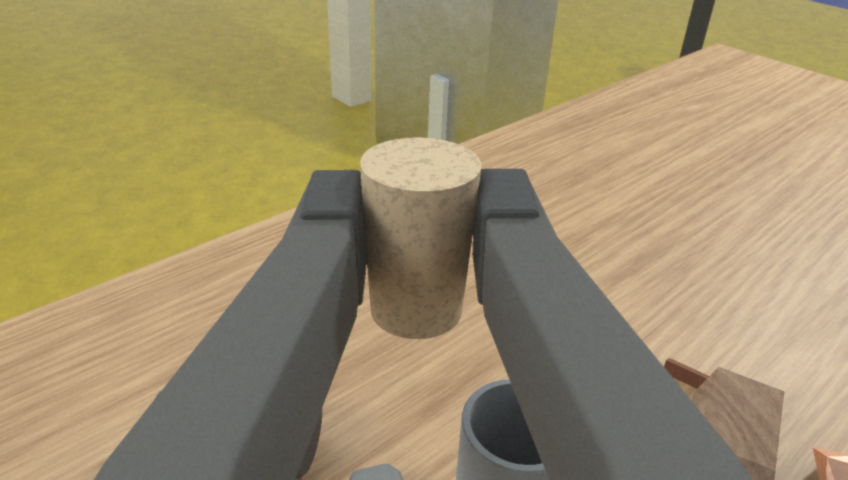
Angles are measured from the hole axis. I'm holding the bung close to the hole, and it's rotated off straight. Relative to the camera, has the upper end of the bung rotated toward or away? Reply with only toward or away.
away

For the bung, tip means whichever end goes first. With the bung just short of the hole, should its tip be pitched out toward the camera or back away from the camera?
Back away from the camera

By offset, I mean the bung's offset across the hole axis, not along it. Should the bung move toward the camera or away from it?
toward

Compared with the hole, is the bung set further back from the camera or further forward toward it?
Further back

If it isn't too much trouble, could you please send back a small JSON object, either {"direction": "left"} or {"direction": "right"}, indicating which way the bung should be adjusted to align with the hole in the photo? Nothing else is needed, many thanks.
{"direction": "right"}

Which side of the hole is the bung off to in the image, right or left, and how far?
Left, 23.1 mm
